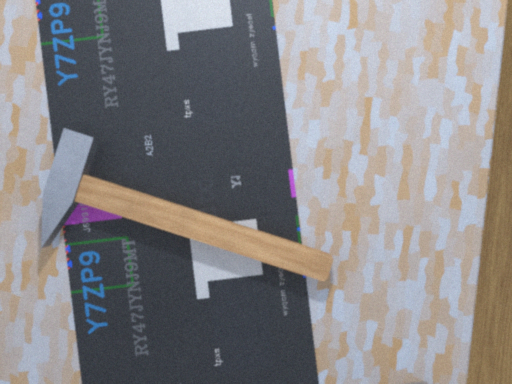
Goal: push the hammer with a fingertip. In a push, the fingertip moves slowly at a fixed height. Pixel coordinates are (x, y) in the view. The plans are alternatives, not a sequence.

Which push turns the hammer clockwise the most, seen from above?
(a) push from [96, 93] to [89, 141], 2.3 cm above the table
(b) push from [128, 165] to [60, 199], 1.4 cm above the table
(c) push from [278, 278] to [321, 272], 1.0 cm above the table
(b)
